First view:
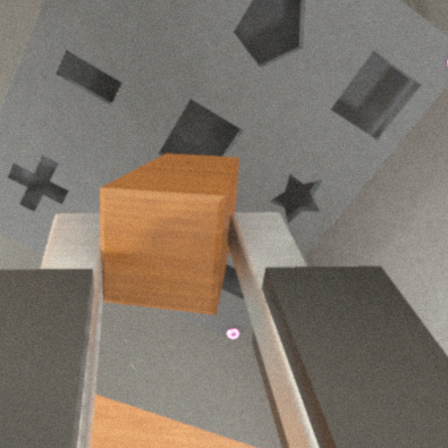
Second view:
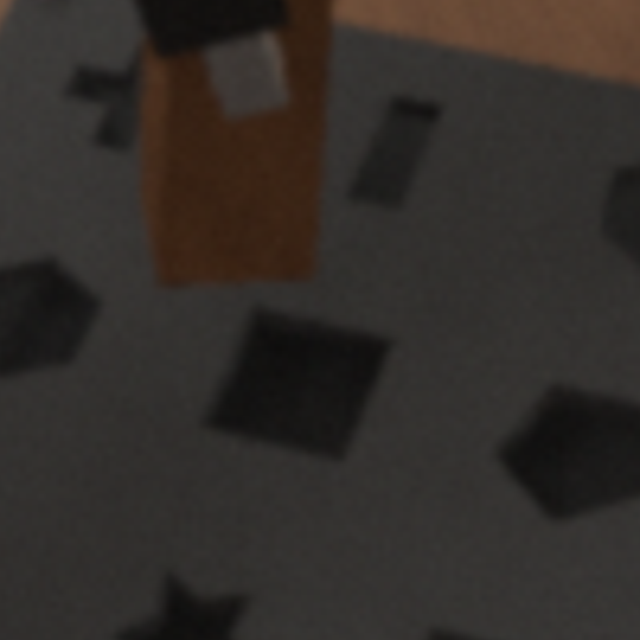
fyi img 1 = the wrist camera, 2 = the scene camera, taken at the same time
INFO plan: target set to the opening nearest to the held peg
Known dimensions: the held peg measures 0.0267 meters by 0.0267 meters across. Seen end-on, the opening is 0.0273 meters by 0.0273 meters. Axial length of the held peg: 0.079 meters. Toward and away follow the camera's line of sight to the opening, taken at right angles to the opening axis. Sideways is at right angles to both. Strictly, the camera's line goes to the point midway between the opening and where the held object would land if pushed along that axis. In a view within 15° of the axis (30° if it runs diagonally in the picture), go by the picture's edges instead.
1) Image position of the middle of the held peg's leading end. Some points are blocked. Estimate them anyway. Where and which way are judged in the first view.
(200, 191)

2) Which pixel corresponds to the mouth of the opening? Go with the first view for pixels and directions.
(200, 142)

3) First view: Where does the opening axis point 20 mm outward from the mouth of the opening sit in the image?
(206, 156)

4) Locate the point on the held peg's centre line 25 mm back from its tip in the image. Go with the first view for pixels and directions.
(191, 204)

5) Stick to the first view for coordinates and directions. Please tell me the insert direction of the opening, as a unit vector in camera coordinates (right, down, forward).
[-0.02, -0.48, 0.88]

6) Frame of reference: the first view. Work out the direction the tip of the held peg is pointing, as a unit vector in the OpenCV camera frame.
[0.22, -0.29, 0.93]

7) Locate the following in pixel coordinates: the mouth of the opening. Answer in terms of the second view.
(296, 382)

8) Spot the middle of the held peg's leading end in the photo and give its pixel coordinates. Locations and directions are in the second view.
(225, 239)

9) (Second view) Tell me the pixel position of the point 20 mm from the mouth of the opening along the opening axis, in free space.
(284, 316)

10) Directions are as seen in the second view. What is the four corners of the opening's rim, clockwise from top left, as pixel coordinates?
(251, 305), (394, 339), (342, 462), (197, 425)

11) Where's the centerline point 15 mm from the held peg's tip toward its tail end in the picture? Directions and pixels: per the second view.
(229, 169)

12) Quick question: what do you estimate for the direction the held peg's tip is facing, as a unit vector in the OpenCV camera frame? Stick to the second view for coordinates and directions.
[-0.04, 0.82, 0.57]

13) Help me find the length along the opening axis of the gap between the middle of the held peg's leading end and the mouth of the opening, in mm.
39.3

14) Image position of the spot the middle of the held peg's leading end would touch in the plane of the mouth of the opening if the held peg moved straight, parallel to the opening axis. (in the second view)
(251, 372)

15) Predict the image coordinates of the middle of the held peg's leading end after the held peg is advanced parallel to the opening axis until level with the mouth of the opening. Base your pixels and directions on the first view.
(190, 158)

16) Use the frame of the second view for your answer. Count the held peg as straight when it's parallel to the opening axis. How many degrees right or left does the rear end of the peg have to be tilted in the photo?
11° left.

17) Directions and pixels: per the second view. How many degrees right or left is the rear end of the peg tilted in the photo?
11° right.

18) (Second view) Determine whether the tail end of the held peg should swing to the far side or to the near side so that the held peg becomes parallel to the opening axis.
Near side

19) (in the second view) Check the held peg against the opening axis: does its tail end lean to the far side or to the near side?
Far side

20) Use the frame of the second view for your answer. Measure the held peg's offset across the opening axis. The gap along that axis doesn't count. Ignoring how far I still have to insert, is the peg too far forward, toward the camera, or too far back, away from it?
It's too far back.

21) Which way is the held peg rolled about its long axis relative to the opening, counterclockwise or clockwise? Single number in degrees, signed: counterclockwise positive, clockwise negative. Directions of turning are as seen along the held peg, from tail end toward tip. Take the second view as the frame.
+29

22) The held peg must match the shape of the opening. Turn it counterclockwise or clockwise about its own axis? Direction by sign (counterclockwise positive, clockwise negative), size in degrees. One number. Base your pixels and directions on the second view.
-29

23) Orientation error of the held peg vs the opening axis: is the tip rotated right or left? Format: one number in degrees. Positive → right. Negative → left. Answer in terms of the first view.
+8
